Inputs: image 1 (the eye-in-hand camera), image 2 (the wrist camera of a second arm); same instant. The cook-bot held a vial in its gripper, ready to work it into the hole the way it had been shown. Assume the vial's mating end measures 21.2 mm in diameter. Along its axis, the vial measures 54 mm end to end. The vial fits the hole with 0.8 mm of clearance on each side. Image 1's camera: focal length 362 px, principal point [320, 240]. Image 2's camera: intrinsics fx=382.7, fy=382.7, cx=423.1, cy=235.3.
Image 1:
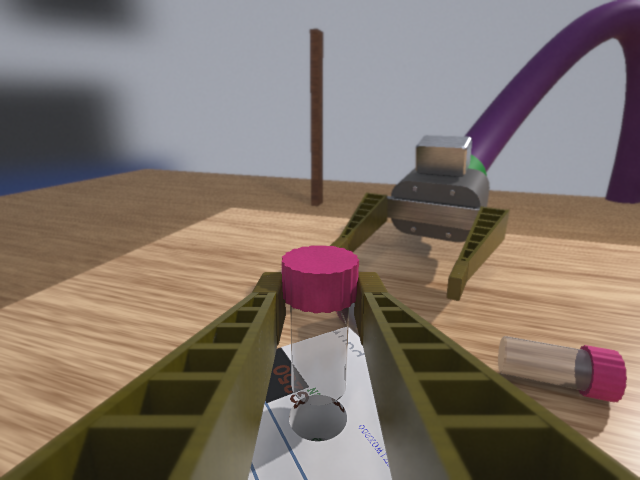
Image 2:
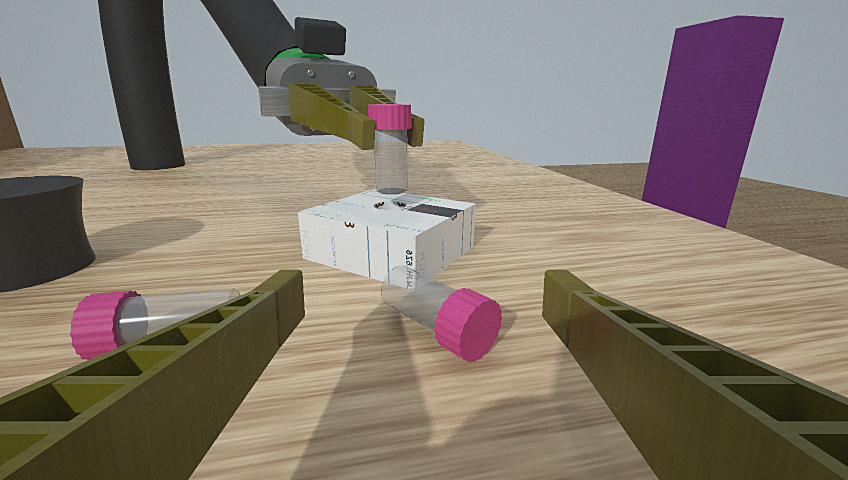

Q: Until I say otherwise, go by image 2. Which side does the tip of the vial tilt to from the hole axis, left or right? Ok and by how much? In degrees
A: 0°

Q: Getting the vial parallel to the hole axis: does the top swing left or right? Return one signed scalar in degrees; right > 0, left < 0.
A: 0

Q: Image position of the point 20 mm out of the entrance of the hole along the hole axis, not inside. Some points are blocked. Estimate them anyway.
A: [389, 176]

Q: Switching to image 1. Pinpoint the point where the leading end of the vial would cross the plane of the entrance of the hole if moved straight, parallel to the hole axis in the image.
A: [318, 408]

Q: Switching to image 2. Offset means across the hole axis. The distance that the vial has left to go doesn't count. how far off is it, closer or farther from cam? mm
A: closer, 3.7 mm

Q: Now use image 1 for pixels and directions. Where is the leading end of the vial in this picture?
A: [318, 386]

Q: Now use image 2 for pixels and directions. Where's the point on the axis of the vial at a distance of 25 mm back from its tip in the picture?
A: [390, 152]

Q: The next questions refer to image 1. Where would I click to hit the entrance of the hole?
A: [318, 416]

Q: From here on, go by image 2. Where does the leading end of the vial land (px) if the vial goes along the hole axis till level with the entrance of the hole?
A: [392, 206]

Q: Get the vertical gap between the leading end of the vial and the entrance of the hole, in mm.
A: 10.8

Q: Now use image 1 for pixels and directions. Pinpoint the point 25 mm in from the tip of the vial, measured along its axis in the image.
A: [319, 331]

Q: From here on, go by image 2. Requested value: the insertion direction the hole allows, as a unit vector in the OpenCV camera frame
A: [0.00, 0.94, 0.33]

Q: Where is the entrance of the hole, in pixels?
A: [390, 205]

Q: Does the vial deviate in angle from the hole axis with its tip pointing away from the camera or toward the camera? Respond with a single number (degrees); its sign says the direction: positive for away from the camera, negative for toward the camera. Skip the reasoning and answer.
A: 1

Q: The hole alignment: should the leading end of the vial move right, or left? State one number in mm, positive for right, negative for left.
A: -1.4

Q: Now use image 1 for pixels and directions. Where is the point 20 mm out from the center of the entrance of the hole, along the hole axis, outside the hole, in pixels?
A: [317, 374]

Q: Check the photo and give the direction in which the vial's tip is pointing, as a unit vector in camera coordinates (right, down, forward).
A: [-0.01, 0.95, 0.32]

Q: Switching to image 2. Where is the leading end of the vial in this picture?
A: [391, 191]
